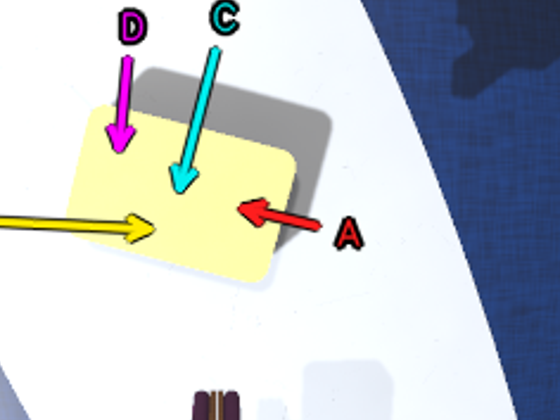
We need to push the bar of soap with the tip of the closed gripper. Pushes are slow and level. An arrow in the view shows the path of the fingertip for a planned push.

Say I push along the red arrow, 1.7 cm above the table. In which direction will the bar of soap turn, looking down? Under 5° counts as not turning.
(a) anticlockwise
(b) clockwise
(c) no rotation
c

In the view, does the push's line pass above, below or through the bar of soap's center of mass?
Through it

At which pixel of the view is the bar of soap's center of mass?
(180, 191)

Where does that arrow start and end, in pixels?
From (316, 225) to (243, 208)
